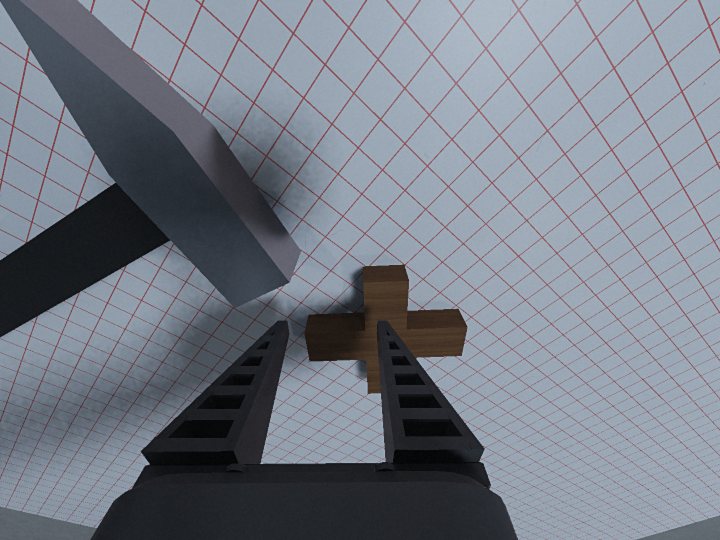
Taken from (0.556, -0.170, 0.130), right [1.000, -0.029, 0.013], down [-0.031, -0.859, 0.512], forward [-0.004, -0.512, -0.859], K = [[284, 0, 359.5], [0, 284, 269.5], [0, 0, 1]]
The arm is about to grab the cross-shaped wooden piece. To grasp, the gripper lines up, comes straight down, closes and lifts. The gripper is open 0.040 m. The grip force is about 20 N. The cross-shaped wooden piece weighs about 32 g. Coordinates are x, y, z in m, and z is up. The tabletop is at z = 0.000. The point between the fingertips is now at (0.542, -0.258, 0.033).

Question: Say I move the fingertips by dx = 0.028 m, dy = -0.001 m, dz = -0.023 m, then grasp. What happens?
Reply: It's held firmly, and lifts cleanly.
